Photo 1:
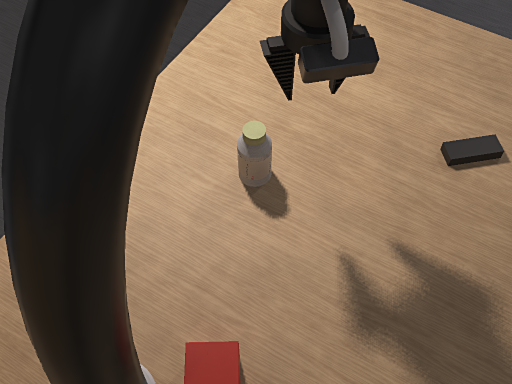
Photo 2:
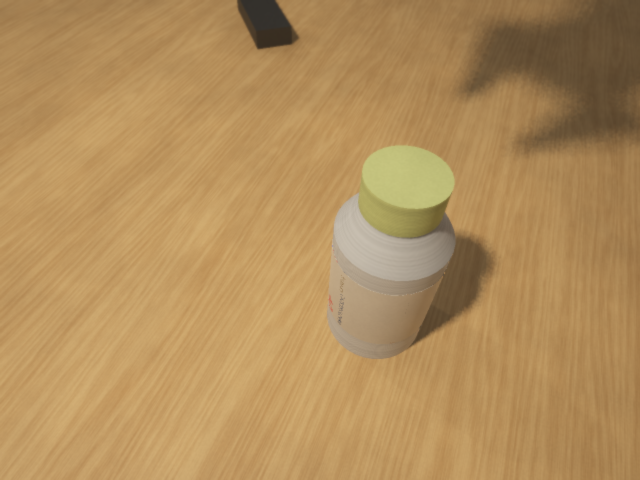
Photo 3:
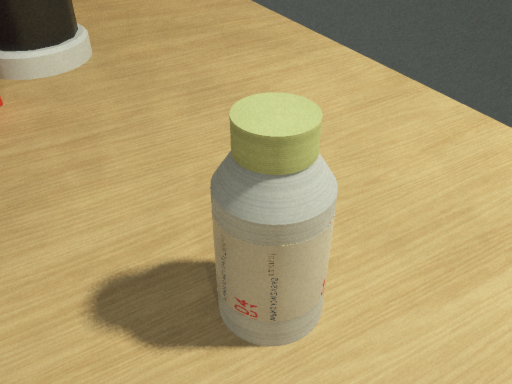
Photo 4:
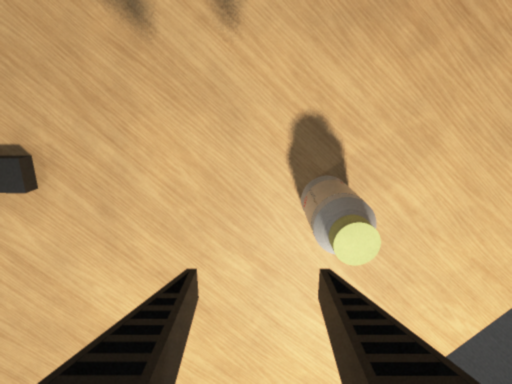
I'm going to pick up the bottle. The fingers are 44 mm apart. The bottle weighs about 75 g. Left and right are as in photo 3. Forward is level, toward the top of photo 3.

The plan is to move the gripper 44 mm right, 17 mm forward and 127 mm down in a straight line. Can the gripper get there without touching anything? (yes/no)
no
